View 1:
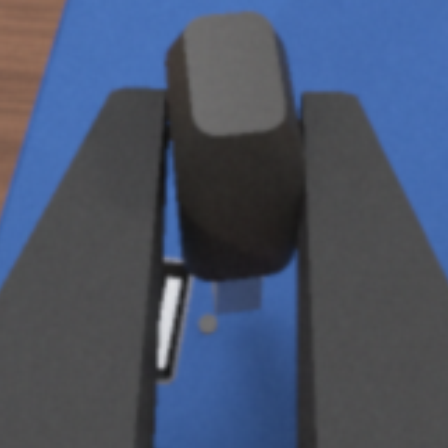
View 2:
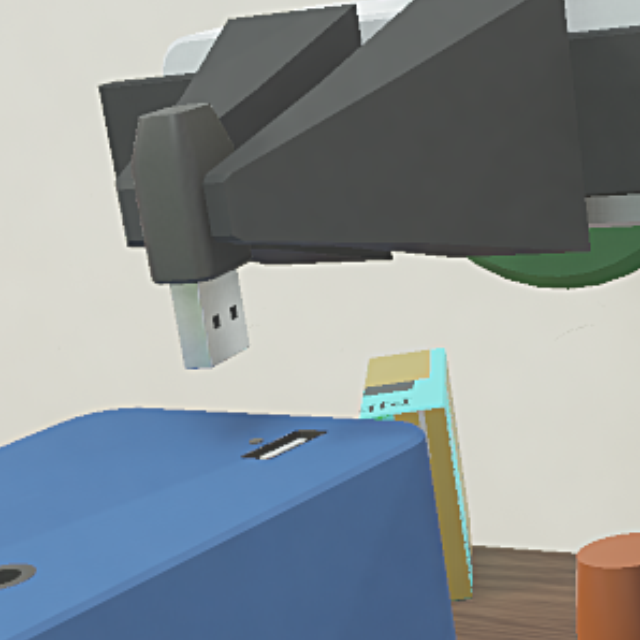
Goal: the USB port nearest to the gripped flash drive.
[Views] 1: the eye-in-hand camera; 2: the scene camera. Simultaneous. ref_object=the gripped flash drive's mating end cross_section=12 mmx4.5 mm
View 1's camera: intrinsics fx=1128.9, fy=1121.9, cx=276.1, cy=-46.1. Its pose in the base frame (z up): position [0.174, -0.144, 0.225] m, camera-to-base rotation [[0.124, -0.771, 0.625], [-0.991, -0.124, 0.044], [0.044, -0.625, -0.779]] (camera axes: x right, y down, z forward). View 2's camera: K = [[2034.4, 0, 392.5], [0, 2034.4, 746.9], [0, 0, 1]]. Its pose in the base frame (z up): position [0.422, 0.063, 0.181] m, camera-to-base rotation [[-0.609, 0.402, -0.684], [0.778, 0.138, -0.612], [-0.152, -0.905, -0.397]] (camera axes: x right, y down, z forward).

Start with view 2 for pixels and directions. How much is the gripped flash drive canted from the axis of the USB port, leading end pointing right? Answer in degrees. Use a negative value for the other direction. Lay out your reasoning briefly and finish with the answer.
Leading end at (218, 358)
30 mm back along its center line: (179, 138)
If it were straight, that would be at (176, 139)
The difference has a component of 3.3 px right
At about 7.44 px/mm, that's 3.3 / 7.44 = 0.4 mm
Its top leans asin(0.4 / 30) = 1° that way, so its leading end points left
Answer: -1

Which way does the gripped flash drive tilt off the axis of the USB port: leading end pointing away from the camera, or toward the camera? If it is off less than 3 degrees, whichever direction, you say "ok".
ok

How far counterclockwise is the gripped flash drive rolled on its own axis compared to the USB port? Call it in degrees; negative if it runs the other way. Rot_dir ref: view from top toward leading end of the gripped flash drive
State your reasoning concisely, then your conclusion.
Across its leading end, its midline runs from (203, 359) to (232, 357)
Matched to the USB port, that would run from (206, 358) to (229, 358)
So it's rolled about 15° counterclockwise
Answer: 15

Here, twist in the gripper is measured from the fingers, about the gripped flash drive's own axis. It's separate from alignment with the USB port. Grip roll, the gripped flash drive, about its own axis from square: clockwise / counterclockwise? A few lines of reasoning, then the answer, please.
Across its leading end, its midline runs from (203, 359) to (232, 357)
Square in the fingers, that would run from (205, 358) to (230, 358)
So it's rolled about 8° counterclockwise
Answer: Counterclockwise

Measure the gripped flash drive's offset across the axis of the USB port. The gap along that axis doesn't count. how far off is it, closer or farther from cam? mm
farther, 3.2 mm

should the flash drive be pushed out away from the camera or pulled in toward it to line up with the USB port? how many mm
pulled in toward the camera, 3.2 mm

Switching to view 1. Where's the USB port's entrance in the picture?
(157, 317)

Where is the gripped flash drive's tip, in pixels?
(230, 253)

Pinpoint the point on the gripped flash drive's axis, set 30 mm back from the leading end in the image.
(233, 96)

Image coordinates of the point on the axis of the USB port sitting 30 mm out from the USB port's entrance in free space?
(143, 186)

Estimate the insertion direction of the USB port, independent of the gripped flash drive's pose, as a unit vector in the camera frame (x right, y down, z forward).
[-0.04, 0.62, 0.78]

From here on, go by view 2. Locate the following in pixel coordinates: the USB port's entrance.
(284, 444)

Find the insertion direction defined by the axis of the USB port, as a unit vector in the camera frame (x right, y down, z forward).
[0.15, 0.91, 0.40]

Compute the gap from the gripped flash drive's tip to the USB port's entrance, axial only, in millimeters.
13.0 mm

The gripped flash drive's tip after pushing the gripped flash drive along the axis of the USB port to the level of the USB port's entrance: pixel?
(234, 447)

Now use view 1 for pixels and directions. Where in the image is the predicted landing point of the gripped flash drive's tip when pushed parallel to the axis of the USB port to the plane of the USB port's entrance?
(229, 303)

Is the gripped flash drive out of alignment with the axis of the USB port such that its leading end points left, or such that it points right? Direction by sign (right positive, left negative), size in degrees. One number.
0
